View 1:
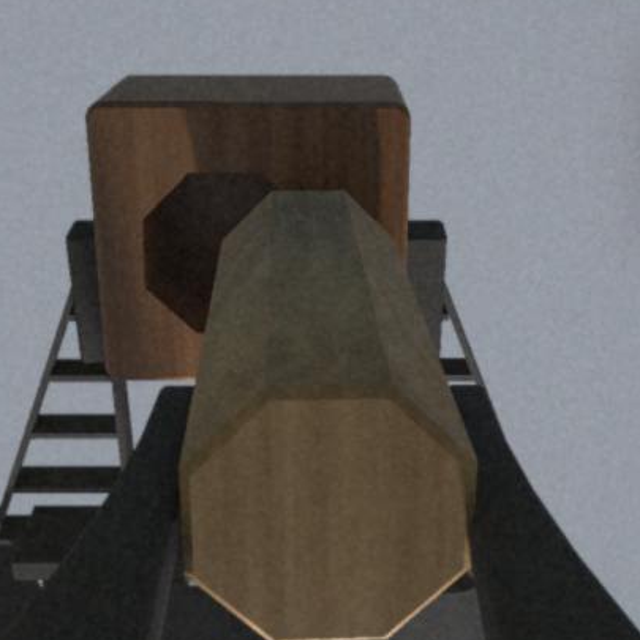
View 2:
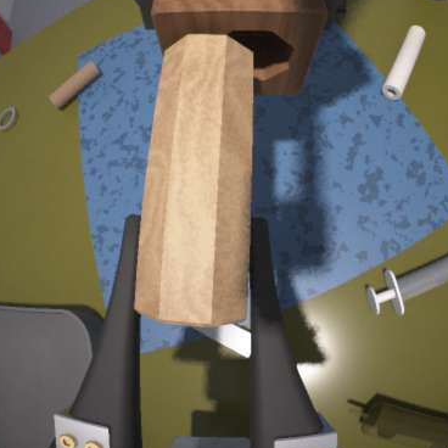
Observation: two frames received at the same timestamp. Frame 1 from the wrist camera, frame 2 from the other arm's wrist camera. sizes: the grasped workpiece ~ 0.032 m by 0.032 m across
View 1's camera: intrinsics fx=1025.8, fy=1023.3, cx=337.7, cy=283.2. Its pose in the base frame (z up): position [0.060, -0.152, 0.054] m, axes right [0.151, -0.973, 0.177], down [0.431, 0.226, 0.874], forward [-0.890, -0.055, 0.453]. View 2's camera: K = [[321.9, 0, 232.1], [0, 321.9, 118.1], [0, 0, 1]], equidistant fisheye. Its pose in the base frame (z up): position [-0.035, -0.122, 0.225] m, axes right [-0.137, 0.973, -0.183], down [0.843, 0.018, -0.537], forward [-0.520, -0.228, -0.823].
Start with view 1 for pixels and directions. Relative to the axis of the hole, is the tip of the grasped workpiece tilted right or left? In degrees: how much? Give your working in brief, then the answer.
Tip at (308, 271)
50 mm back along its center line: (317, 377)
If it were straight, that would be at (303, 384)
The difference has a component of 12.0 px right
At about 6.91 px/mm, that's 12.0 / 6.91 = 1.7 mm
Its tail end leans asin(1.7 / 50) = 2° that way, so its tip points left
So: 2° left

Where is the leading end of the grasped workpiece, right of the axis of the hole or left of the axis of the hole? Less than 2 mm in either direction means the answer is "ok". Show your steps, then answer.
Tip at (308, 271), hole at (228, 255)
Gap along the axis ≈ 2.3 mm
Pushed straight in, it lands at (308, 267)
Its miss has a component of 81.3 px right
Scale that way ≈ 5.22 px/mm
Offset = 81.3 / 5.22 = 15.6 mm
So: Right

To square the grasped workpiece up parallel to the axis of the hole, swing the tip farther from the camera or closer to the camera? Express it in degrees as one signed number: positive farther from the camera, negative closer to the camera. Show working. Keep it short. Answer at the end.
Tip at (308, 271)
50 mm back along its center line: (317, 377)
If it were straight, that would be at (303, 384)
The difference has a component of 8.9 px closer to the camera
At about 6.29 px/mm, that's 8.9 / 6.29 = 1.4 mm
Its tail end leans asin(1.4 / 50) = 2° that way, so its tip points farther from the camera
So: -2

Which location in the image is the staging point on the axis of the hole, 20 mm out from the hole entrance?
(218, 291)

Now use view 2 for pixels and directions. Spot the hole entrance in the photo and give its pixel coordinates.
(250, 58)

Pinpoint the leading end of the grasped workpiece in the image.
(209, 59)

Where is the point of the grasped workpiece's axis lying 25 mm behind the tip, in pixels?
(204, 119)

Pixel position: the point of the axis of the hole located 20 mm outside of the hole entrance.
(251, 103)

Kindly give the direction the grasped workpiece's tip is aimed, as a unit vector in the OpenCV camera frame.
[0.04, -0.91, 0.41]

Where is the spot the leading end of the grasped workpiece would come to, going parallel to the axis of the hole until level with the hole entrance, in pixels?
(210, 54)

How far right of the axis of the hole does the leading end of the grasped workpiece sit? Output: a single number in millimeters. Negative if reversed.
-15.4
